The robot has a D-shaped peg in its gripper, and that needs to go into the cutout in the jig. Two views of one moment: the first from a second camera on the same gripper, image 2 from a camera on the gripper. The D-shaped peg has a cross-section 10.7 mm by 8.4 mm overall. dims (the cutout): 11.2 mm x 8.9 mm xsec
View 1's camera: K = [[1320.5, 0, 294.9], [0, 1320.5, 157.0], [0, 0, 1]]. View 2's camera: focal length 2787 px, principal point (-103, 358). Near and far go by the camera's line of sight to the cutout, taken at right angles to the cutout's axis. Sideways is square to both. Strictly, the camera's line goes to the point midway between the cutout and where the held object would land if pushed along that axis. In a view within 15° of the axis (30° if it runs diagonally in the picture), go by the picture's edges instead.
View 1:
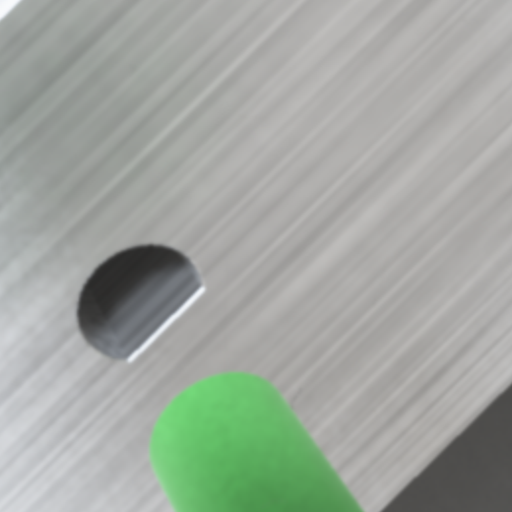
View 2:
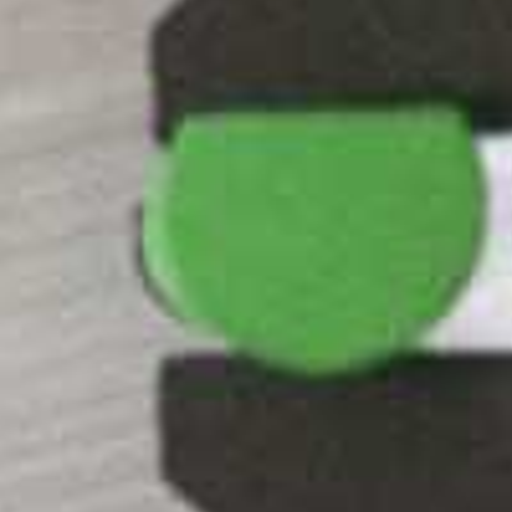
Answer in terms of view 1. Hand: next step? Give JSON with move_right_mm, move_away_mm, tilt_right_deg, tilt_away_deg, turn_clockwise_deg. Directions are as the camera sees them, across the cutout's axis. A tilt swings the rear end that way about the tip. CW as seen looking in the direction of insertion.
{"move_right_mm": 0.1, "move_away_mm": 0.1, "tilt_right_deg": 0, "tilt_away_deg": 0, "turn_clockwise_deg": -13}

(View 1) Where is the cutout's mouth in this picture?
(141, 304)

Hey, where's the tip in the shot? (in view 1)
(218, 433)

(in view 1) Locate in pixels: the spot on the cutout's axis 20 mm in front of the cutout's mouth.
(221, 435)

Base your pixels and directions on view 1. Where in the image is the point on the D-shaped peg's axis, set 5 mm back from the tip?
(242, 473)

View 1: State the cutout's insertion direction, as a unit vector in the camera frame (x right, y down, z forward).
[-0.39, -0.39, 0.84]

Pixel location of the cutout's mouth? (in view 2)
(227, 236)

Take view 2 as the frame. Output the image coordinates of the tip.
(245, 233)

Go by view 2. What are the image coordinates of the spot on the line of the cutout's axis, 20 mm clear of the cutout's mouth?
(244, 230)

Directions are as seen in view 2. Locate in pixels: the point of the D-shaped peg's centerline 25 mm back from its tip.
(274, 223)

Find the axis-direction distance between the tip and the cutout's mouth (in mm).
20

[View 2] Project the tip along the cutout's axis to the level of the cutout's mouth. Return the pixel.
(229, 238)

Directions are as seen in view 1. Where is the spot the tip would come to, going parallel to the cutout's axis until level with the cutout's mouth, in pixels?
(140, 303)
